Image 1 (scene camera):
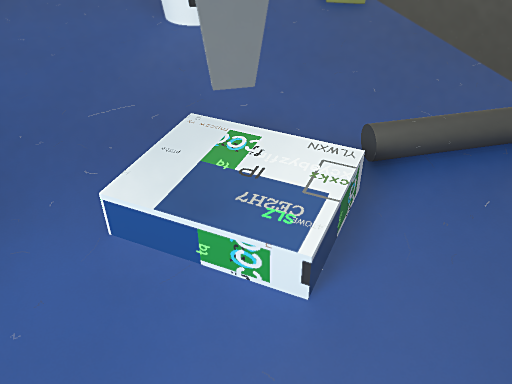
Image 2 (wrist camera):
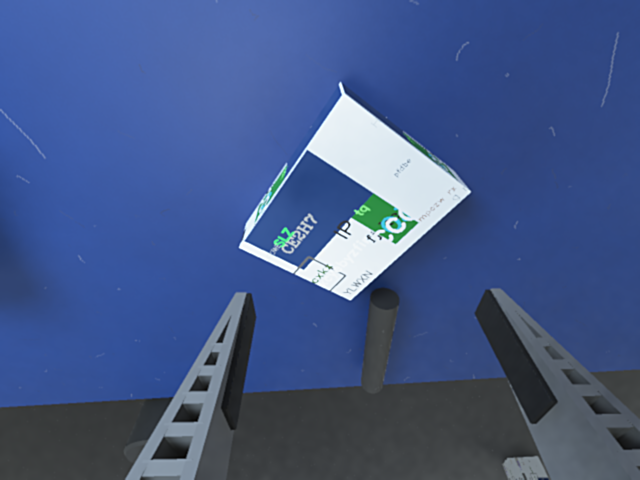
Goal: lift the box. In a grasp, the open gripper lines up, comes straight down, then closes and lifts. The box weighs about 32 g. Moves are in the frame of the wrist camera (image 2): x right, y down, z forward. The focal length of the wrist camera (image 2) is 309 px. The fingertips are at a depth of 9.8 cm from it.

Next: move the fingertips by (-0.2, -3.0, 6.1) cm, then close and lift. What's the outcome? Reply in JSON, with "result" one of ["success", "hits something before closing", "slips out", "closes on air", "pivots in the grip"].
{"result": "hits something before closing"}
